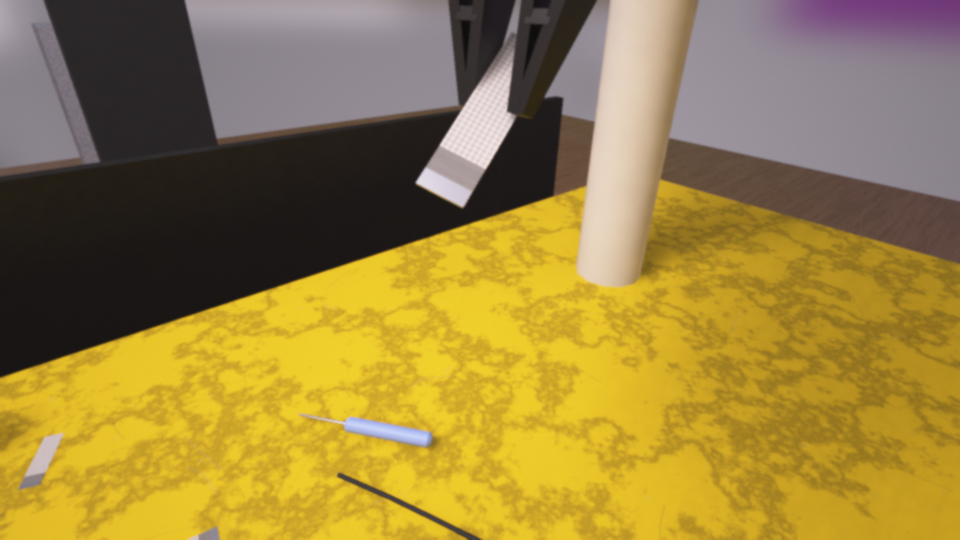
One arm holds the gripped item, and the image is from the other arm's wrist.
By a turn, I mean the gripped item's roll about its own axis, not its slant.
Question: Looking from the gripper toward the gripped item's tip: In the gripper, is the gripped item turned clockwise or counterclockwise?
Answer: Counterclockwise
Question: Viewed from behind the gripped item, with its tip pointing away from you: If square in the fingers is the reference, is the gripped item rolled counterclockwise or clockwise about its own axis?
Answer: Counterclockwise
